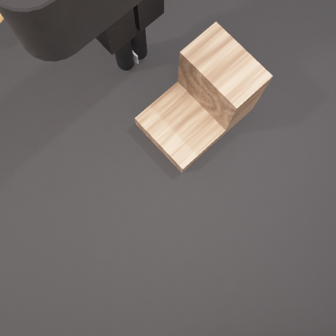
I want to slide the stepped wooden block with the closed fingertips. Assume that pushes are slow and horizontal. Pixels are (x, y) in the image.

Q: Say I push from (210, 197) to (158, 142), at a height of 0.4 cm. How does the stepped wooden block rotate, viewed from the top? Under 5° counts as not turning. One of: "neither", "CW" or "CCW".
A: CW
